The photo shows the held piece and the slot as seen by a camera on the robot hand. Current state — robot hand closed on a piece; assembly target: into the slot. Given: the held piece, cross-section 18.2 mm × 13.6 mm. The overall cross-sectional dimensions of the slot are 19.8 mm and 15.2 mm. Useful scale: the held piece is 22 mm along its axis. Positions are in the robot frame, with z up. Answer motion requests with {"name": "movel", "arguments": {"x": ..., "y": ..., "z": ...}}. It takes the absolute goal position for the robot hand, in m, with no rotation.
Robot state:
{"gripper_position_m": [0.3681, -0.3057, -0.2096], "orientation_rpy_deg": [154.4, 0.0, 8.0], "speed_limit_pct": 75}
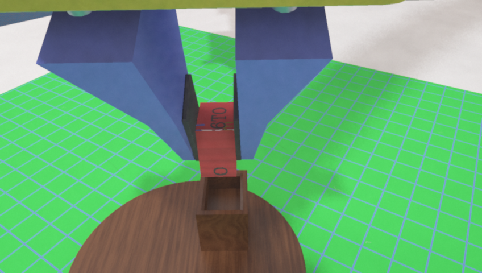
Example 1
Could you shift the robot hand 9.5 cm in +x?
{"name": "movel", "arguments": {"x": 0.4631, "y": -0.3057, "z": -0.2096}}
